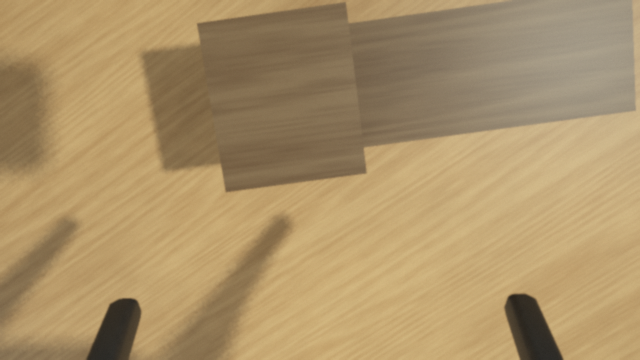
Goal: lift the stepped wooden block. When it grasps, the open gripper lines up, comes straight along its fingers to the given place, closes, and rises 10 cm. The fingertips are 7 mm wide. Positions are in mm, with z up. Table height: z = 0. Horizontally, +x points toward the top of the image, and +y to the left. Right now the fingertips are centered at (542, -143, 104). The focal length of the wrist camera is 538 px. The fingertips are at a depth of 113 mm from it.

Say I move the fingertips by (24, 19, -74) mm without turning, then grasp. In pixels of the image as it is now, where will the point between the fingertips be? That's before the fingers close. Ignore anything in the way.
(264, 149)

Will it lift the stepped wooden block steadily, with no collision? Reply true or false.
true

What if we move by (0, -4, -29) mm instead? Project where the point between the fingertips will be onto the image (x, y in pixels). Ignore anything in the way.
(337, 259)

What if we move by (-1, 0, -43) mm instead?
(322, 246)

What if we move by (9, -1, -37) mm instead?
(324, 217)

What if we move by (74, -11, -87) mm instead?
(352, 0)

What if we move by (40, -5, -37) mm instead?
(339, 103)

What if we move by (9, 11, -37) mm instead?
(282, 217)

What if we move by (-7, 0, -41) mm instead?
(322, 268)
